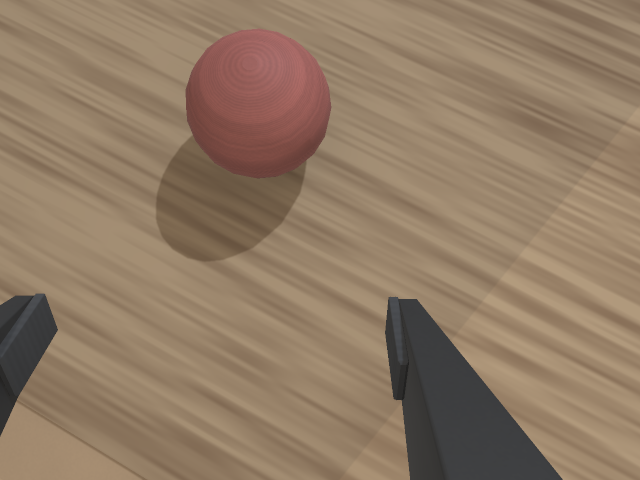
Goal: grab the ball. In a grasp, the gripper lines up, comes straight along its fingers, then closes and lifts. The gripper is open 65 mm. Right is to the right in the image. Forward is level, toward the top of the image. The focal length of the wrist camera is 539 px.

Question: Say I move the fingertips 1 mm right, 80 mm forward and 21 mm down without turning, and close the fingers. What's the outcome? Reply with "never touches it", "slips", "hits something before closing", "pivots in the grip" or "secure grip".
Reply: slips

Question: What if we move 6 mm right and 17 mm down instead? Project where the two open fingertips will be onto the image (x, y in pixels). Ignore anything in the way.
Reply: [116, 324] and [406, 326]
